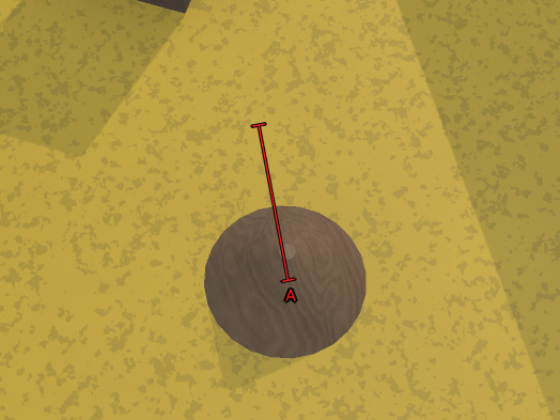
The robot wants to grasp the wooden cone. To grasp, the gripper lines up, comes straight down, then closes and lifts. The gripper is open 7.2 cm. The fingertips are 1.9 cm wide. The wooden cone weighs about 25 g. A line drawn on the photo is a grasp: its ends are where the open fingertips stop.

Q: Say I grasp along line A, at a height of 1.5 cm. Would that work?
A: No.
